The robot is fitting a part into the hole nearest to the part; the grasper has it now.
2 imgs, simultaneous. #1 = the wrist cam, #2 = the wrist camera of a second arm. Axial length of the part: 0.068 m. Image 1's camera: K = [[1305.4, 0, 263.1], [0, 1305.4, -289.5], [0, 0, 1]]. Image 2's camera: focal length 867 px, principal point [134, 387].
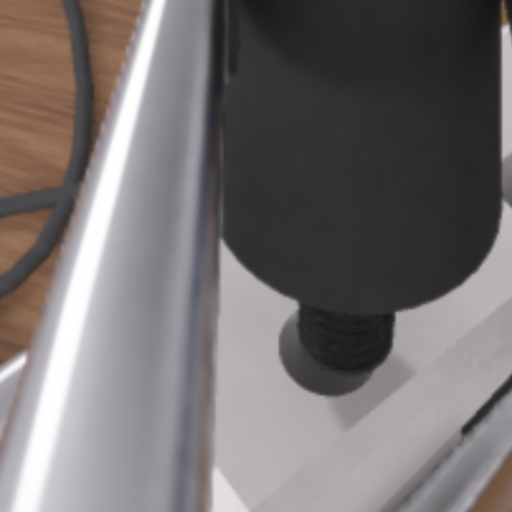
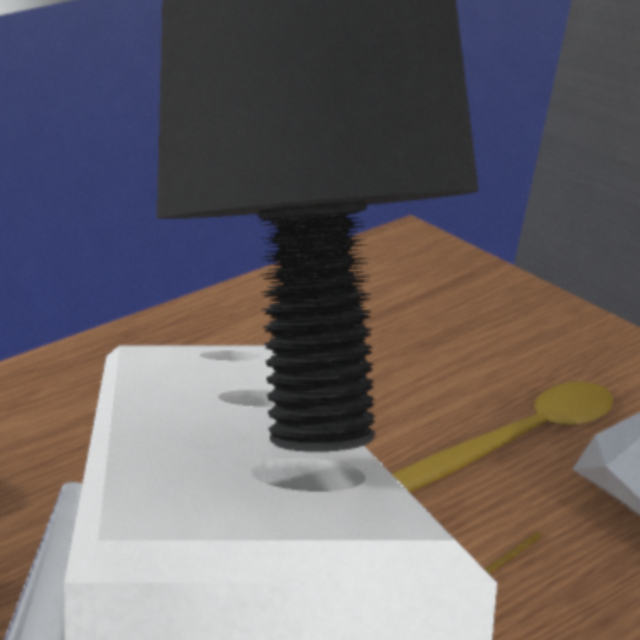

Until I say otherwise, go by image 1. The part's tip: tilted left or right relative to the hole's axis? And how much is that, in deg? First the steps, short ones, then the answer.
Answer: Tip at [345, 335]
30 mm back along its center line: [358, 120]
If it were straight, that would be at [365, 142]
The difference has a component of 8.8 px left
At about 11.08 px/mm, that's 8.8 / 11.08 = 0.8 mm
Its rear end leans asin(0.8 / 30) = 2° that way, so its tip points right
Final answer: right, 2 deg
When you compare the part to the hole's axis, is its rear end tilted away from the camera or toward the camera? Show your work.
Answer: If it were straight, the part would be seen about 32° from end-on
It's seen about 37° from end-on
Its rear end leans 37 - 32 = 5° away from the camera, so its tip points toward the camera
Final answer: away
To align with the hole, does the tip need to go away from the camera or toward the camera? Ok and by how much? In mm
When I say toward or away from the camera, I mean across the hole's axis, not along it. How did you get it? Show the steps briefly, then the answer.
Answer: Image 1: tip at [345, 335], hole at [328, 347]
Image 2: tip at [321, 440], hole at [307, 473]
Let g be the gap along the axis, d the offset away from image 1's camera, and s the offset to the right in image 1
s ≈ 1.6 mm
In image 1 it looks 1.3 mm out along the axis: 0.52 g + 0.85 d - 0.01 s = 1.3
In image 2 it looks 3.2 mm out along the axis: 0.96 g + 0.17 d + 0.24 s = 3.2
Solving: g = 3.0 mm, d = -0.3 mm
Final answer: away, 0.3 mm
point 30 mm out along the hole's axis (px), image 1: [346, 158]
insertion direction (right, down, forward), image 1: [-0.03, 0.84, 0.54]
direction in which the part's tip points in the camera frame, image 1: [-0.01, 0.88, 0.47]
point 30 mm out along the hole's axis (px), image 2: [321, 138]
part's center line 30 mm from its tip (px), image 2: [307, 106]
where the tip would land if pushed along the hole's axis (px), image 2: [320, 471]
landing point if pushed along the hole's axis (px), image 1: [343, 352]
